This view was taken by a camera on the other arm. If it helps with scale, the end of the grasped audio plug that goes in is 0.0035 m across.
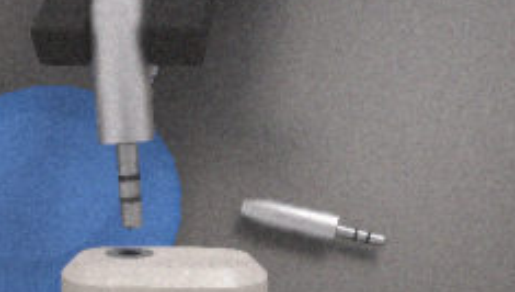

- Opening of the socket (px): [129, 253]
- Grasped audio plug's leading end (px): [132, 227]
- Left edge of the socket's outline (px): [117, 253]
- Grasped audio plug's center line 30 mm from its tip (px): [119, 38]
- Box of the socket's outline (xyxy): [117, 250, 141, 255]
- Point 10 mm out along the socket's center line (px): [129, 191]
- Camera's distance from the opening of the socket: 13.1 cm
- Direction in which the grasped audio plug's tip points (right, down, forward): [0.06, 0.99, 0.15]

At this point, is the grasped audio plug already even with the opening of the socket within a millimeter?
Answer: No
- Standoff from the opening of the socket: 4 mm
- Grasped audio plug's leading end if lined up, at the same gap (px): [129, 229]
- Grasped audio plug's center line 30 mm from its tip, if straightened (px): [133, 37]
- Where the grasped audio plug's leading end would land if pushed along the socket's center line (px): [132, 251]

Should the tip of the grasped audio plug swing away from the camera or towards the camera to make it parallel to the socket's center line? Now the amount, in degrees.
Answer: Away, 1°

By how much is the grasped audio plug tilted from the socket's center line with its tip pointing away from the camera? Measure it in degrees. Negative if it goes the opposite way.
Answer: -1

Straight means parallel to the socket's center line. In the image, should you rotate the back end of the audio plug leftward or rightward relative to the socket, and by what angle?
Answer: Rightward, 4°

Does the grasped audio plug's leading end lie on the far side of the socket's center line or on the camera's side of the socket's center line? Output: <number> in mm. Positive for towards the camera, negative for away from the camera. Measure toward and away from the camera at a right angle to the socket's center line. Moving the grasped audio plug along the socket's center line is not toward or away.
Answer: -1
